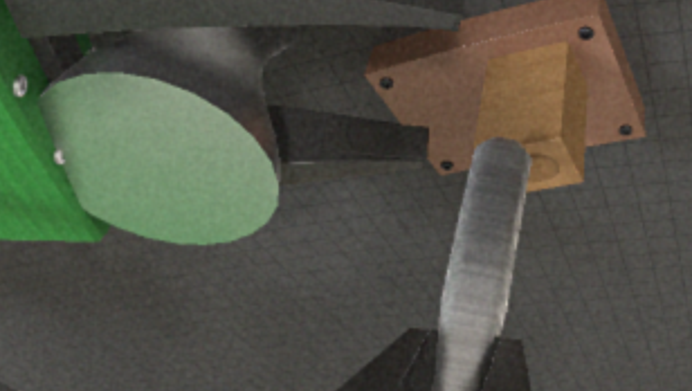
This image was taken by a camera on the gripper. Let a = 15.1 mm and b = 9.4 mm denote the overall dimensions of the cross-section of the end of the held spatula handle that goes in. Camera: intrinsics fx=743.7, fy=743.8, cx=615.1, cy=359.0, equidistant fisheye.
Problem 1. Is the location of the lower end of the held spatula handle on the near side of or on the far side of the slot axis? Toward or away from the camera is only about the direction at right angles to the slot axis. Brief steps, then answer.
Leading end at (505,145), slot at (528,169)
Gap along the axis ≈ 4.7 mm
Pushed straight in, it lands at (507,131)
Its miss has a component of 35.9 px to the near side
Scale that way ≈ 2.31 px/mm
Offset = 35.9 / 2.31 = 15.5 mm
So: Near side

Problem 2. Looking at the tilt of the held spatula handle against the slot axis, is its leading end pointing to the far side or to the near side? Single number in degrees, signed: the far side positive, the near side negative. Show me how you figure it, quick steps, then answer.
Leading end at (505,145)
50 mm back along its center line: (472,311)
If it were straight, that would be at (486,314)
The difference has a component of 1.2 px to the near side
At about 2.01 px/mm, that's 1.2 / 2.01 = 0.6 mm
Its back end leans asin(0.6 / 50) = 1° that way, so its leading end points to the far side
So: 1

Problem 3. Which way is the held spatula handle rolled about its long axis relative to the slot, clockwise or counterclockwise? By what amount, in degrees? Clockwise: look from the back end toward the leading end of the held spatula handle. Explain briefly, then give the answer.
Across its leading end, its midline runs from (488,141) to (522,148)
Matched to the slot, that would run from (489,147) to (521,142)
So it's rolled about 33° clockwise
So: Clockwise, 33°

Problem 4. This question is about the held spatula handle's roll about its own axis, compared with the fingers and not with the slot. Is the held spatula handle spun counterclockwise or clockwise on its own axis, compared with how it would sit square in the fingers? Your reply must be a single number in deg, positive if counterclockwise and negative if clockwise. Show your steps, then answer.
Across its leading end, its midline runs from (488,141) to (522,148)
Square in the fingers, that would run from (488,143) to (522,146)
So it's rolled about 13° clockwise
So: -13

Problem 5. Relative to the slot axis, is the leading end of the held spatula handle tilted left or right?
Right

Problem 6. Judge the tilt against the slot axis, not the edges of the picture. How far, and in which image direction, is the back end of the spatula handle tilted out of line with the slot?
4° to the left

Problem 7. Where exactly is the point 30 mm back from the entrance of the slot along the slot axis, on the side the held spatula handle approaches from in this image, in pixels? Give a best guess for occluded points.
(520,259)

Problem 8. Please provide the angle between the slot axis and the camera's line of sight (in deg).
52°

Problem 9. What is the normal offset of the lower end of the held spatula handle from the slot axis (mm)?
17.0 mm
